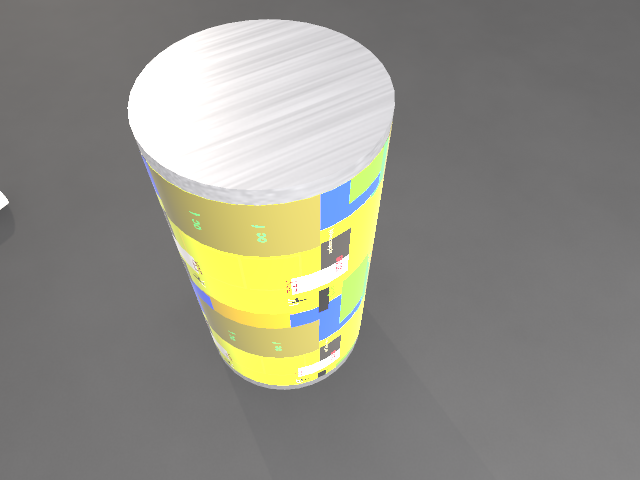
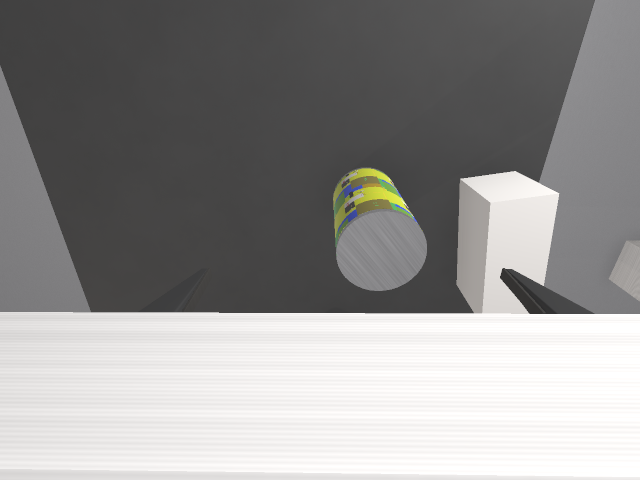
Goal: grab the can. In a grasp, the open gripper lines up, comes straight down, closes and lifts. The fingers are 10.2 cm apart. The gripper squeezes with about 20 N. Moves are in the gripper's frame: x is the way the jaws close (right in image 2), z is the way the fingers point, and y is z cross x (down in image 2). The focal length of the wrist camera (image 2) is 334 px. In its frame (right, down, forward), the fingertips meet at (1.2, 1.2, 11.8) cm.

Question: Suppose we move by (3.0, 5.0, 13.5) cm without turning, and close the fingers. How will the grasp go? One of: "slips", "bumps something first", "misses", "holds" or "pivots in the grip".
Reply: holds

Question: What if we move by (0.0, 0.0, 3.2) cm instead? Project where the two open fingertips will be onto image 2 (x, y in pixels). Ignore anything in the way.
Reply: (233, 234) and (466, 234)

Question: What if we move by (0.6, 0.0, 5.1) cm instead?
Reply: (255, 217) and (463, 217)
